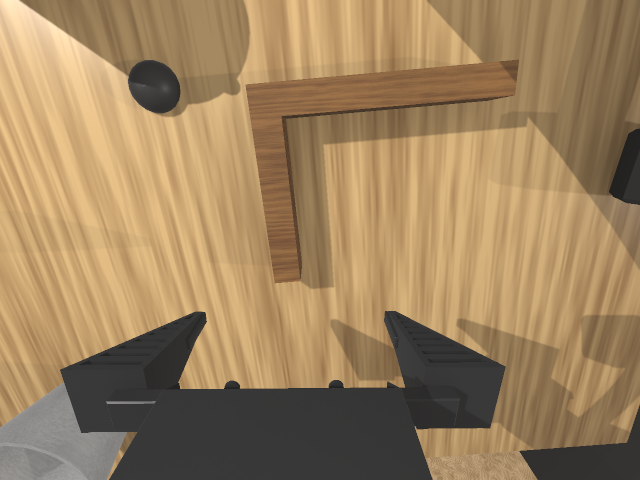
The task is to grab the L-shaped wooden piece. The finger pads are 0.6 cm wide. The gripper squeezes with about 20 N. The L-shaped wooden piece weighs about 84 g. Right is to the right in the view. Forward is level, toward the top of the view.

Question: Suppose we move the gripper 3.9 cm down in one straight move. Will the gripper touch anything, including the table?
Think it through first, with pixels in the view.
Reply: Path of the gripper's tip: (295, 316) to (299, 281)
Height above the table: 8.4 cm to 4.5 cm
Nothing is in the way.
Answer: No
